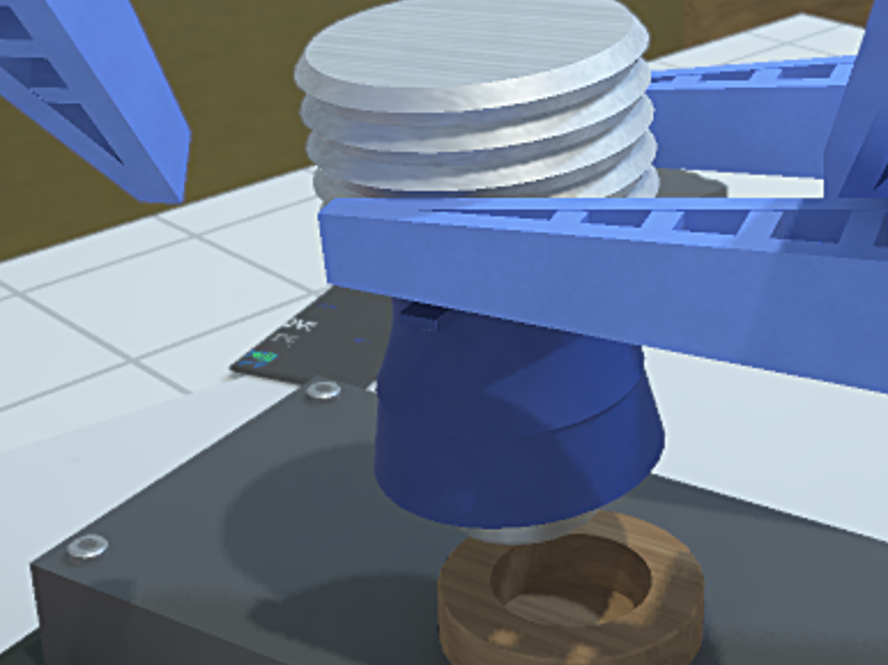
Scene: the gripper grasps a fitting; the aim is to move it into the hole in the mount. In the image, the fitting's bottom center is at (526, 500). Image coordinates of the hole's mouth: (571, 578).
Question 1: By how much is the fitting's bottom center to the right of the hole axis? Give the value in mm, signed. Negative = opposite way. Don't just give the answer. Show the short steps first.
Bottom at (526, 500), hole at (571, 578)
Gap along the axis ≈ 10.3 mm
Pushed straight in, it lands at (526, 569)
Its miss has a component of 44.3 px to the left
Scale that way ≈ 7.87 px/mm
Offset = 44.3 / 7.87 = 5.6 mm
=> -5.6

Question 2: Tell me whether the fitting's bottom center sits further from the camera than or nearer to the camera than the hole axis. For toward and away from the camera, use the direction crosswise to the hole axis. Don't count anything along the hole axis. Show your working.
Bottom at (526, 500), hole at (571, 578)
Gap along the axis ≈ 10.3 mm
Pushed straight in, it lands at (526, 569)
Its miss has a component of 8.9 px further from the camera
Scale that way ≈ 4.53 px/mm
Offset = 8.9 / 4.53 = 2.0 mm
=> Further

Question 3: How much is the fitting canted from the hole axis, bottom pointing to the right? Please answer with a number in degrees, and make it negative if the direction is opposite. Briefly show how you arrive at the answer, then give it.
Bottom at (526, 500)
50 mm back along its center line: (480, 124)
If it were straight, that would be at (521, 121)
The difference has a component of 40.6 px to the left
At about 8.9 px/mm, that's 40.6 / 8.9 = 4.6 mm
Its tail end leans asin(4.6 / 50) = 5° that way, so its bottom points to the right
=> 5
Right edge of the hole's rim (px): (652, 577)
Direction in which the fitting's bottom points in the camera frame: [0.08, 0.90, 0.42]
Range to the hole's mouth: 21.4 cm
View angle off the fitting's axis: 57 degrees
